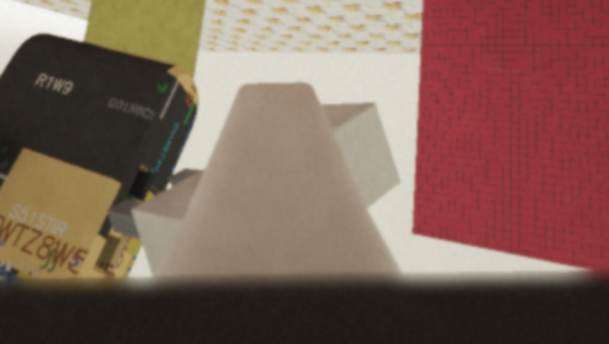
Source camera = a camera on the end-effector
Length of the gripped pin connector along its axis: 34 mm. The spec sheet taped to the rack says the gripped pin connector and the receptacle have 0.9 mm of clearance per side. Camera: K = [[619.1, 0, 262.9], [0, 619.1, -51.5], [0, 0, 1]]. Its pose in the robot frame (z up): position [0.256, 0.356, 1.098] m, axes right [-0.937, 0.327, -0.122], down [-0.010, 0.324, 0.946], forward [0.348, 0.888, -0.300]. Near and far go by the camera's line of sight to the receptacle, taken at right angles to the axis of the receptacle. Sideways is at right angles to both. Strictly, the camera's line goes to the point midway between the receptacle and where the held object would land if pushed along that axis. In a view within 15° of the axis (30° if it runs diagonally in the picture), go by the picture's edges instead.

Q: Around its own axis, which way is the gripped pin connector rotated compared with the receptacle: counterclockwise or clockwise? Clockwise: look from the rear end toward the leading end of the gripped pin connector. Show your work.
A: Across its leading end, its midline runs from (176, 172) to (182, 191)
Matched to the receptacle, that would run from (171, 177) to (187, 186)
So it's rolled about 40° clockwise
So: Clockwise
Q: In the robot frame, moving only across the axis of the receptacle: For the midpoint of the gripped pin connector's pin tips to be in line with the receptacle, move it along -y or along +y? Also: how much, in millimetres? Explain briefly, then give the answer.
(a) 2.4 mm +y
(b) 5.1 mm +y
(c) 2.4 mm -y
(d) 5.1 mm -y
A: Move down in the image ≈ 14.1 mm, along [0.14, -0.21, 0.97]
Move farther from the camera ≈ -2.2 mm, along [0.03, 0.98, 0.20]
y: 14.1 × -0.21 + -2.2 × 0.98 = -5.1 mm
So: d
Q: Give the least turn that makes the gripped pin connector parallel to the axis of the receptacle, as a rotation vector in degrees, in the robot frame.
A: [-5, 10, -33]
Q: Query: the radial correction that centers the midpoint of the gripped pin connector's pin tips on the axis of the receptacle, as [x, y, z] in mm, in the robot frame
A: [1.9, -5.0, 13.2]
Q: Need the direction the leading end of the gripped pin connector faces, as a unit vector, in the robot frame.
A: [0.84, 0.54, 0.05]
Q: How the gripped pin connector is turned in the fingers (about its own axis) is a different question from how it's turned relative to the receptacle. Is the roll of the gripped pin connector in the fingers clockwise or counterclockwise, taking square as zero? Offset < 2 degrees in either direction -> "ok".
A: Clockwise
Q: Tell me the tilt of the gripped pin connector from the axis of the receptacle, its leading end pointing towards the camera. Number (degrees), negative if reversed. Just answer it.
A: -35
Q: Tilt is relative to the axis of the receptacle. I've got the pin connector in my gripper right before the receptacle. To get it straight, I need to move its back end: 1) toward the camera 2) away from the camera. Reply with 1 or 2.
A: 2
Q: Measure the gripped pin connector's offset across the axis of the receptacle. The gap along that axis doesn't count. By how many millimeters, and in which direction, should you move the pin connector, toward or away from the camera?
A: 2.2 mm toward the camera
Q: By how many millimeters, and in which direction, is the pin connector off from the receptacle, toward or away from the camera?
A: 2.2 mm away from the camera
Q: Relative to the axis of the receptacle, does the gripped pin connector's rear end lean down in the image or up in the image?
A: Up
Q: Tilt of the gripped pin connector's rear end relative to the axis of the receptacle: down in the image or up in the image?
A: Up
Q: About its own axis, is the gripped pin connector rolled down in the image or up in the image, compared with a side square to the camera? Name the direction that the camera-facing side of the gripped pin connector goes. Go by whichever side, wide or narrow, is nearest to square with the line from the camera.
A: Down
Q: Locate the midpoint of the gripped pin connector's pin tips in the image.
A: (179, 182)
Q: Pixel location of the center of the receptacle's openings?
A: (110, 252)
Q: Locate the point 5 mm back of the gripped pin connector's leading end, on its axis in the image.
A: (194, 184)
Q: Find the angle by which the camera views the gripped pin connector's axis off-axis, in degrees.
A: 31
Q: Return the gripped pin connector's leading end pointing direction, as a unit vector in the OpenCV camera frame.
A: [-0.61, 0.22, 0.76]
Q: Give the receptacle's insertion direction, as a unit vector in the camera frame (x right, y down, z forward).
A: [-0.91, -0.14, 0.39]
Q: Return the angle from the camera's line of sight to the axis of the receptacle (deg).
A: 62
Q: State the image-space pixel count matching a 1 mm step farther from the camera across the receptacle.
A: 2.9
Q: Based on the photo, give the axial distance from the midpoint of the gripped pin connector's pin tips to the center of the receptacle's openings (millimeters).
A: 6.5
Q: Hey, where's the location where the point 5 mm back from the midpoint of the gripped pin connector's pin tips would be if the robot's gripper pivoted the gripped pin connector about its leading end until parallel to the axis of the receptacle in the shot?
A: (204, 190)
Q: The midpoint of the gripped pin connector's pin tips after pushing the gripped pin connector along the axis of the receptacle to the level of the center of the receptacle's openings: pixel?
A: (149, 171)
